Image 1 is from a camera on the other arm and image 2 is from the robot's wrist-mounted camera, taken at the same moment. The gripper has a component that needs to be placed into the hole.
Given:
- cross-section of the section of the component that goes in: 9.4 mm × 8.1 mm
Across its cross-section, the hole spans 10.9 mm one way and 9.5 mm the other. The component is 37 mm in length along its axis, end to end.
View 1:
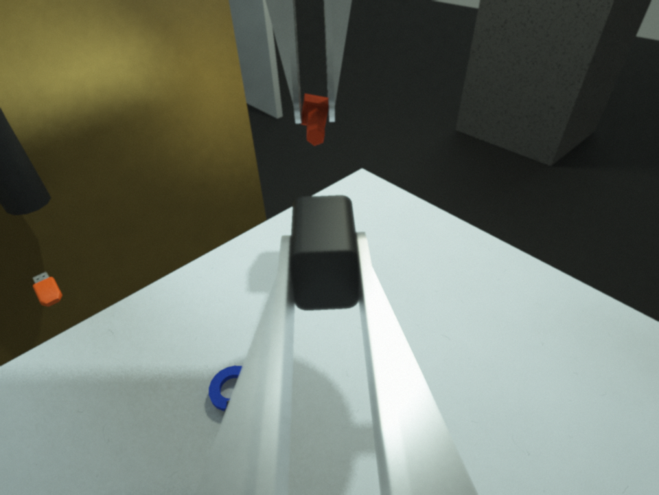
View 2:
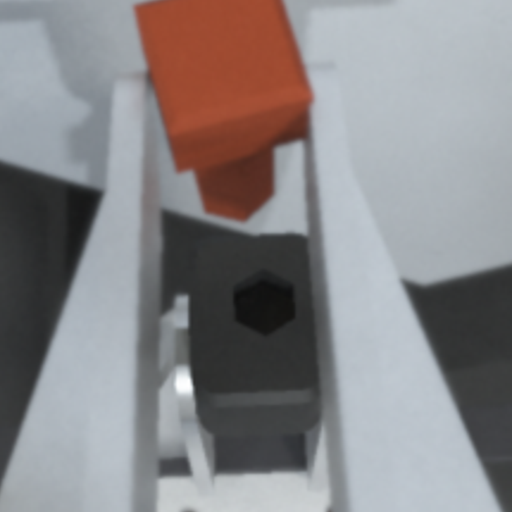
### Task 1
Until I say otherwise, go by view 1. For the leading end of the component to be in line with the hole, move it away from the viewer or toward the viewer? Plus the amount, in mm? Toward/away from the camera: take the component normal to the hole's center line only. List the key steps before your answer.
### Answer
View 1: leading end at [315, 137], hole at [327, 227]
View 2: leading end at [234, 186], hole at [264, 302]
Let g be the gap along the axis, d the offset away from view 1's camera, and s the offset to the right in view 1
s ≈ -3.5 mm
In view 1 it looks 43.8 mm out along the axis: 0.63 g - 0.77 d - 0.01 s = 43.8
In view 2 it looks 12.9 mm out along the axis: 0.25 g + 0.97 d + 0.06 s = 12.9
Solving: g = 65.4 mm, d = -3.3 mm
Final answer: away, 3.3 mm
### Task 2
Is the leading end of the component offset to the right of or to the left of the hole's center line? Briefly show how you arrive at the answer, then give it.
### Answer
Leading end at [315, 137], hole at [327, 227]
Gap along the axis ≈ 65.0 mm
Pushed straight in, it lands at [317, 220]
Its miss has a component of 9.4 px to the left
Scale that way ≈ 2.68 px/mm
Offset = 9.4 / 2.68 = 3.5 mm
Final answer: left
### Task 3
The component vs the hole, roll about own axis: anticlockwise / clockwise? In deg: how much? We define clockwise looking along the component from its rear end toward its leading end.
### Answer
anticlockwise, 13°
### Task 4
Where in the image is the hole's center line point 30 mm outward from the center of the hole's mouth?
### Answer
[325, 183]
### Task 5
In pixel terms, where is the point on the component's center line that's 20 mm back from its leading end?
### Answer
[315, 119]
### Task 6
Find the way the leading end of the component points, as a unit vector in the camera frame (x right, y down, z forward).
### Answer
[0.04, 0.66, -0.75]
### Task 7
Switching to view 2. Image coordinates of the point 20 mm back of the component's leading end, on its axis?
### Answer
[228, 118]
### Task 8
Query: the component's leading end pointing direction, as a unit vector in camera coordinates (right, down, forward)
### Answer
[0.03, 0.37, 0.93]
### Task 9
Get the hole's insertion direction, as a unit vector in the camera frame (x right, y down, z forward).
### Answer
[0.02, 0.37, 0.93]
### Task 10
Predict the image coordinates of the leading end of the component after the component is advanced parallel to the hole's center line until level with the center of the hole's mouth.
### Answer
[243, 324]
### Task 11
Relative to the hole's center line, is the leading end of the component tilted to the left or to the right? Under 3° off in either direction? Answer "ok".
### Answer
ok
